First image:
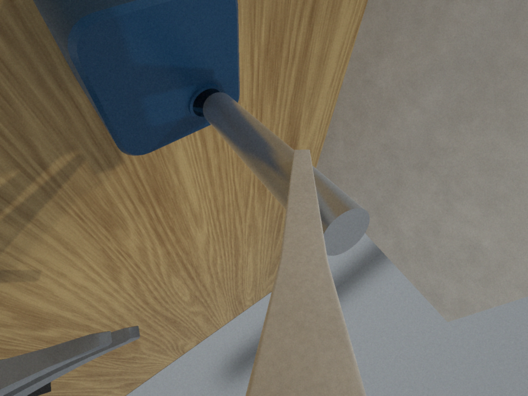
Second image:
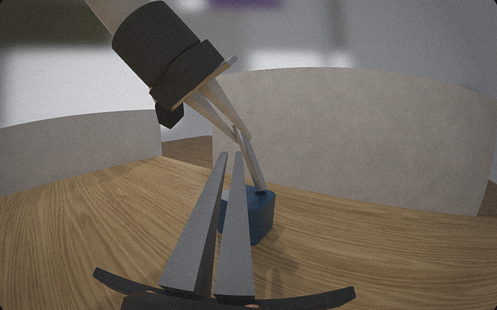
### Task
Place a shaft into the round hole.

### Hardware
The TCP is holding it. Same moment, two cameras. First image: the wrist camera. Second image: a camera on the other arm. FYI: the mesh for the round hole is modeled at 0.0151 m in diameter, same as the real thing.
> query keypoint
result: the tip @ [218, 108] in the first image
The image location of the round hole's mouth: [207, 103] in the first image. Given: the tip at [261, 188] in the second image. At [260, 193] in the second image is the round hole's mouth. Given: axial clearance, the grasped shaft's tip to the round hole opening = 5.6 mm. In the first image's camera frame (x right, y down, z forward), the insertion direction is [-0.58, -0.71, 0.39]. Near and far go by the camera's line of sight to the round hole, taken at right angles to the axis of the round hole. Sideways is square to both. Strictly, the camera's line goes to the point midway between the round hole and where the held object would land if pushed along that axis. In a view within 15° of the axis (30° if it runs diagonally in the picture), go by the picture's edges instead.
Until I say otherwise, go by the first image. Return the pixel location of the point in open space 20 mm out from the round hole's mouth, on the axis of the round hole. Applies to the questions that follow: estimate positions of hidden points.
[231, 130]
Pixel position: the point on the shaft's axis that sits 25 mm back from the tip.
[240, 130]
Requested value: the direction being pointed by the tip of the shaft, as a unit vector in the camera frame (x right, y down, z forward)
[-0.45, -0.54, 0.71]
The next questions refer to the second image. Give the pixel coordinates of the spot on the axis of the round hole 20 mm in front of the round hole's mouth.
[261, 179]
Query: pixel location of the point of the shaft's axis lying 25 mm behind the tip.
[255, 171]
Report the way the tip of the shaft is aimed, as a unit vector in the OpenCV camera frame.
[0.35, 0.93, 0.13]
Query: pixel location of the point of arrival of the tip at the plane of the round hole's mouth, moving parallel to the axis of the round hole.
[261, 192]
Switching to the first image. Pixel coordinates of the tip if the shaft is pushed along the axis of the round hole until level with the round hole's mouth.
[212, 101]
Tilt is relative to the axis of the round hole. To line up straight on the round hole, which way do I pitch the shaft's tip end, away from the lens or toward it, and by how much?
Toward the lens, 22°
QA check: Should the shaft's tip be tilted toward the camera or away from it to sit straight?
The tip should be tilted 22° toward the camera.
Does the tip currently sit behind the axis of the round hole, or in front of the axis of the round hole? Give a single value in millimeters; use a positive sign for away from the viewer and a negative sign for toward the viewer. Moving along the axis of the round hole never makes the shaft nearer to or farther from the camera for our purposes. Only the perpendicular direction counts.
1
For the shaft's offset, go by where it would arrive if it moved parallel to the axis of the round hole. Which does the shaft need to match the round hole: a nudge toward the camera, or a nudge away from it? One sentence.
It needs a nudge toward the camera.
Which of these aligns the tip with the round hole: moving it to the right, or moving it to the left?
left
